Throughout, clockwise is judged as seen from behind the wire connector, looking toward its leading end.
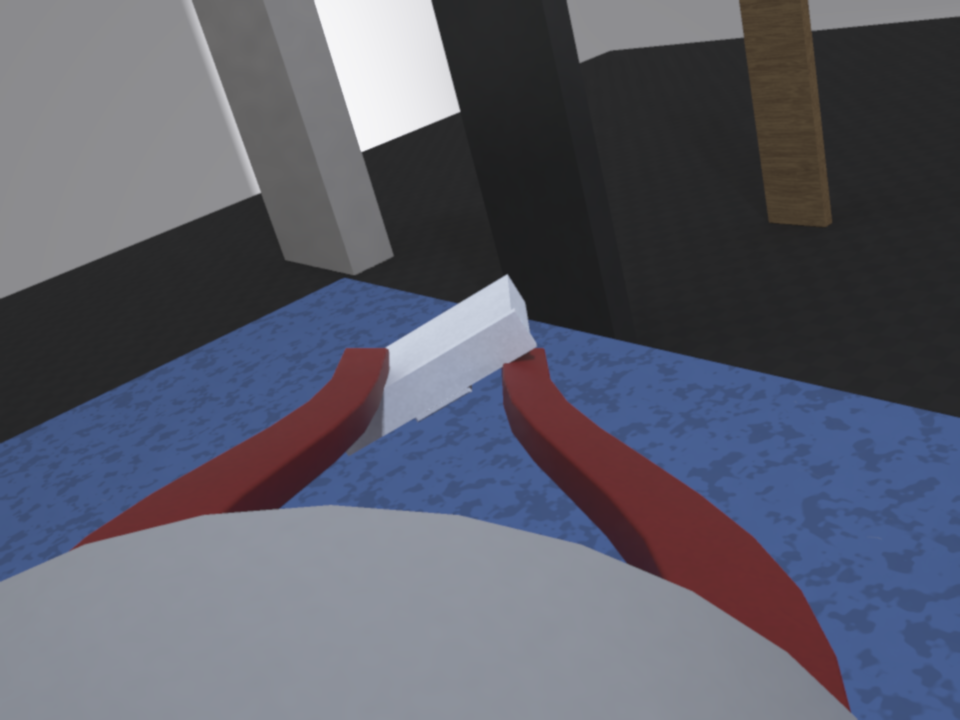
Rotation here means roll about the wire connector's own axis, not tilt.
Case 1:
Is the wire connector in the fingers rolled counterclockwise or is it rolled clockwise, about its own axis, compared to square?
counterclockwise

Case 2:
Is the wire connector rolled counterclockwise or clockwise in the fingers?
counterclockwise
